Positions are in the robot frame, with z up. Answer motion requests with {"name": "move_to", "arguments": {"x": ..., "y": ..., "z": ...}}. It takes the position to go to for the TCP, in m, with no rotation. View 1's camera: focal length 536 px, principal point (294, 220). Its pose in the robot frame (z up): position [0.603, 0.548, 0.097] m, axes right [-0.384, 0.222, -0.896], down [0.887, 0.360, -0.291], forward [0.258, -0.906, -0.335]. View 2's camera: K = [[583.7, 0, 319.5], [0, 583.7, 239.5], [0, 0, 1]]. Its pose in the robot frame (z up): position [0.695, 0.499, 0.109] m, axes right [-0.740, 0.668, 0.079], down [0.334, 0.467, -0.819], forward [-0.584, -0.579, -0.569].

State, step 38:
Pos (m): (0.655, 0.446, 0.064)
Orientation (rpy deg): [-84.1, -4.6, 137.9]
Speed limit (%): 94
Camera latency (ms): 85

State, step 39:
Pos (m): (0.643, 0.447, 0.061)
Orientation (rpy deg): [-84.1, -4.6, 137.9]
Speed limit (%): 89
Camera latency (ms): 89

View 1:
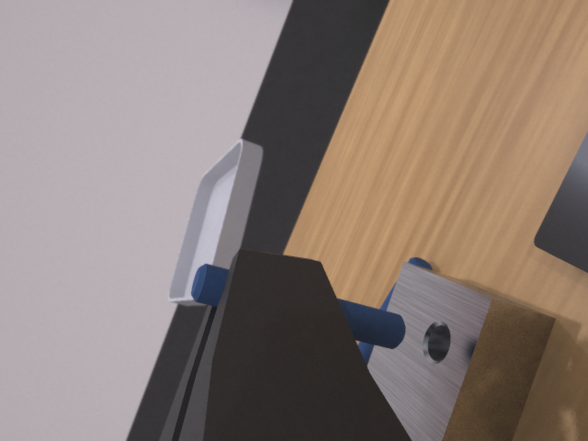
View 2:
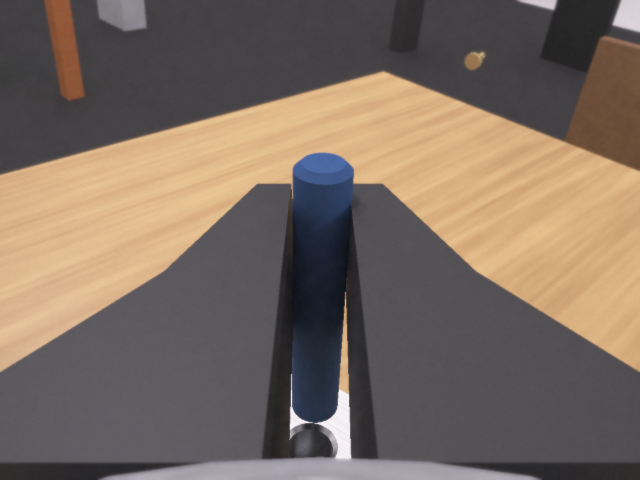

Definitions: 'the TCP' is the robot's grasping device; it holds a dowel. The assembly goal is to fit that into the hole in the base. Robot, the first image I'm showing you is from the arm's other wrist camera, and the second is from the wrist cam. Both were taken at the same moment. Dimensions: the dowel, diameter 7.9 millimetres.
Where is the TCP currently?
(0.643, 0.447, 0.061)

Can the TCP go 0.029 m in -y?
{"name": "move_to", "arguments": {"x": 0.643, "y": 0.418, "z": 0.061}}

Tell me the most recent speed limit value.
89%
